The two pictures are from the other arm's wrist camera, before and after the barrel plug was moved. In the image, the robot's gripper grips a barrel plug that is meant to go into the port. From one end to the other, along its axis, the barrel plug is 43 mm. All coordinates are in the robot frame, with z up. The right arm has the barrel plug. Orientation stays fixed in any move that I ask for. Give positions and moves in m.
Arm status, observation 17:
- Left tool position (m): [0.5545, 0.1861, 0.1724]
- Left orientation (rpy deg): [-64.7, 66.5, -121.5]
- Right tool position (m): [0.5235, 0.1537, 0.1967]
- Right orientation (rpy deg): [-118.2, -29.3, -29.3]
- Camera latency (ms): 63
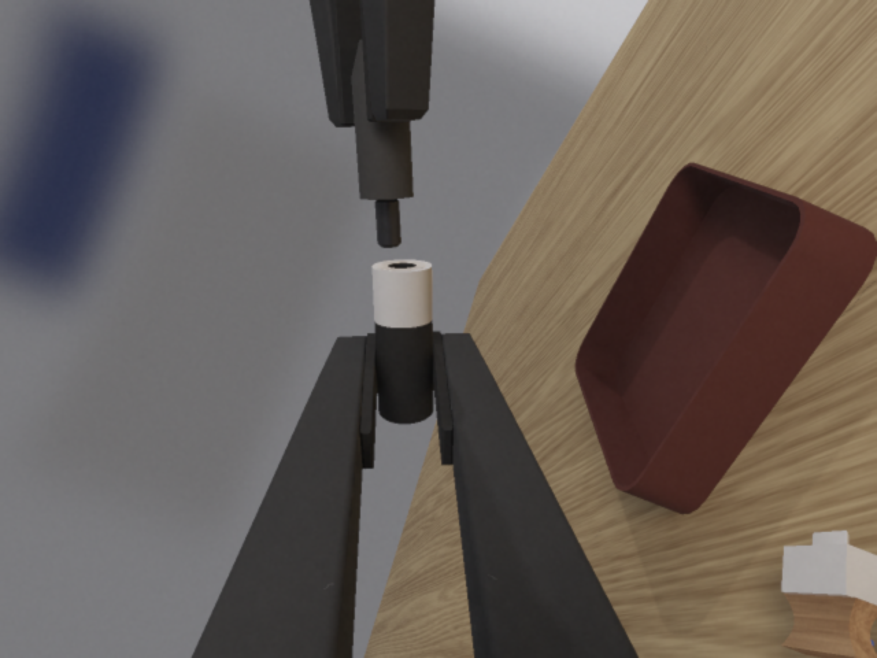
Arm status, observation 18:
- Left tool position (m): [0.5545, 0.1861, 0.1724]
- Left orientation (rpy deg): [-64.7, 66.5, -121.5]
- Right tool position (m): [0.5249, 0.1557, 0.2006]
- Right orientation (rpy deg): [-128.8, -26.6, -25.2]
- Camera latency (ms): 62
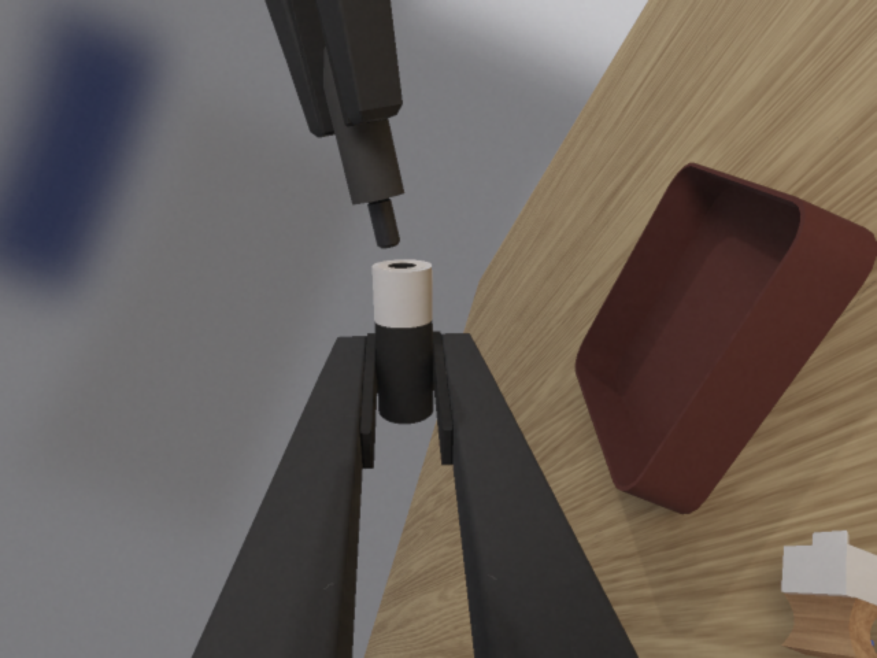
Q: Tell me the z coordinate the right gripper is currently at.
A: 0.2006
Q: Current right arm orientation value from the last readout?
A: [-128.8, -26.6, -25.2]
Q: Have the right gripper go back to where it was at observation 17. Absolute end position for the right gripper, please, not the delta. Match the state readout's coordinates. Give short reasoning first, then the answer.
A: Now at [0.5249, 0.1557, 0.2006]
Move by [-0.0014, -0.0020, -0.0039]
x: 0.5249 - 0.0014 = 0.5235
y: 0.1557 - 0.0020 = 0.1537
z: 0.2006 - 0.0039 = 0.1967
Final answer: [0.5235, 0.1537, 0.1967]
